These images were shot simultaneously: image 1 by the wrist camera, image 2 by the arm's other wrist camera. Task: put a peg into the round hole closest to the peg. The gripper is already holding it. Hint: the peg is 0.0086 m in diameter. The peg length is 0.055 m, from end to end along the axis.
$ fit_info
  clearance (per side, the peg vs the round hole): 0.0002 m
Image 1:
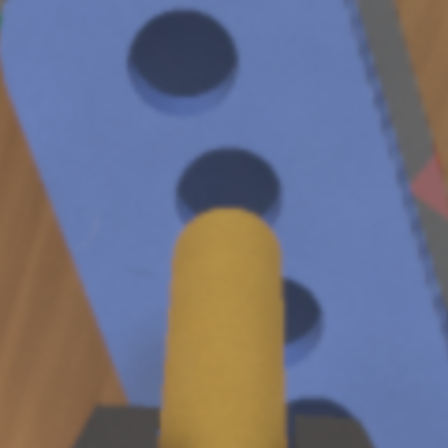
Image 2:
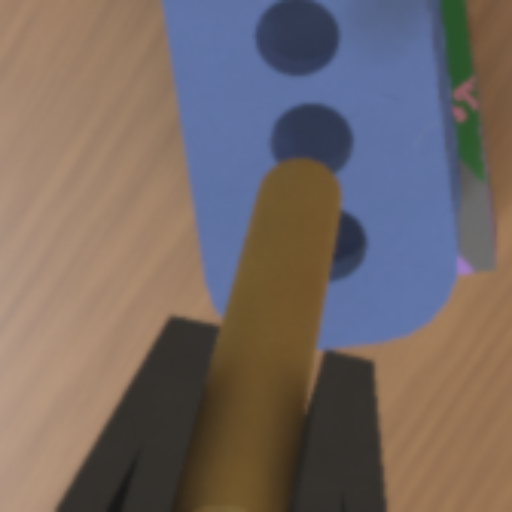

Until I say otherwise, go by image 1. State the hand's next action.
It's lined up and straight, so guide it straight in.

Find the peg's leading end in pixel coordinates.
(227, 259)

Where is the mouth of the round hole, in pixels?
(228, 198)

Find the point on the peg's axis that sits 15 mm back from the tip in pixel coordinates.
(225, 346)

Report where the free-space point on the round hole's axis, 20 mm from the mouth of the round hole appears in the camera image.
(226, 302)

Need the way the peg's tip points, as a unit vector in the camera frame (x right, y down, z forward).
[0.05, -0.55, 0.83]

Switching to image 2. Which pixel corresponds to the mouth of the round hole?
(311, 142)

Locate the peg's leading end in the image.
(299, 197)

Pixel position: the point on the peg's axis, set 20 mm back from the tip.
(276, 302)

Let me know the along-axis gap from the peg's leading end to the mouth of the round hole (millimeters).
12

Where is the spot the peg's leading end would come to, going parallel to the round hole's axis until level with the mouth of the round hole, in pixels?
(311, 143)

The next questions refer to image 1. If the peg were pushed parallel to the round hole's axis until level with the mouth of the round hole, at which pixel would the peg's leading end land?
(228, 196)
